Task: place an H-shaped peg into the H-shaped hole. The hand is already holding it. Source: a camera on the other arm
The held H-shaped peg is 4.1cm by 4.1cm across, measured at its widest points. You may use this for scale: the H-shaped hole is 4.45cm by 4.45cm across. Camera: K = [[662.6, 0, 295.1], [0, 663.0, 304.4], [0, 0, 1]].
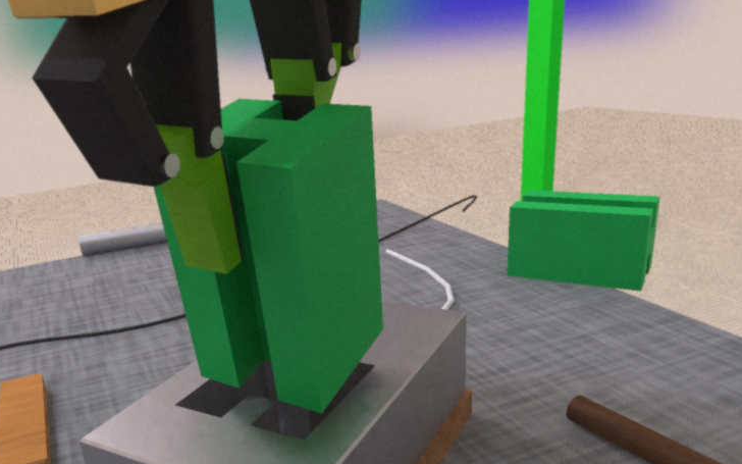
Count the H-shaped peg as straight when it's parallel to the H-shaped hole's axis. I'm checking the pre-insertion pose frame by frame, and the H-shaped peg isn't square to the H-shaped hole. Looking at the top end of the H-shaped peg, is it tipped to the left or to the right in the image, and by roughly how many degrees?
To the left, about 2°
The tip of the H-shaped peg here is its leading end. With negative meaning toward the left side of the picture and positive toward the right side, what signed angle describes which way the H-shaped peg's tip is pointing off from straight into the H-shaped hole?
+2°
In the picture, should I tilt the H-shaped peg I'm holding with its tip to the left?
Yes
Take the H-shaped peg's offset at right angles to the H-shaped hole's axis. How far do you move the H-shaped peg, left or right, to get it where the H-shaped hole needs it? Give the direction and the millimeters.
6.0 mm left
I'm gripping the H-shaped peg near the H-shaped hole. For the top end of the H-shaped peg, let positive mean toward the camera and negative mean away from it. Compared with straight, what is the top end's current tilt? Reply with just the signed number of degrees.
11
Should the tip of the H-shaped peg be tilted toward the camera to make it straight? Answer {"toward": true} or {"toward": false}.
{"toward": true}
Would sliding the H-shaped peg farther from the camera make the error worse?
Yes
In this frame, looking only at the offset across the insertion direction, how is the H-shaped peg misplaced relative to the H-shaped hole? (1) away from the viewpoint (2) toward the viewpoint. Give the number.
1
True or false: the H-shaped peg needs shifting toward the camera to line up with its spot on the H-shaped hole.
True
